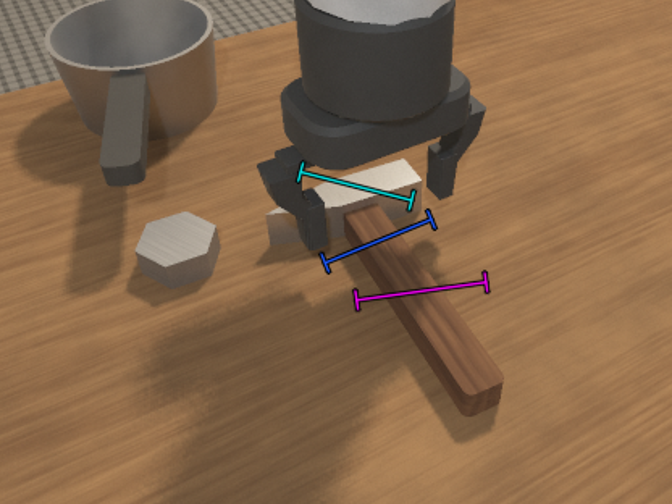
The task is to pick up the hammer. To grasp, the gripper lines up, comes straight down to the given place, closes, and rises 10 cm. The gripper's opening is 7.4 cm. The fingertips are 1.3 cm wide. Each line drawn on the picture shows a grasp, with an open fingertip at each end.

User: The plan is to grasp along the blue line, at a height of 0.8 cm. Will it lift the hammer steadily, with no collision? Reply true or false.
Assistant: true
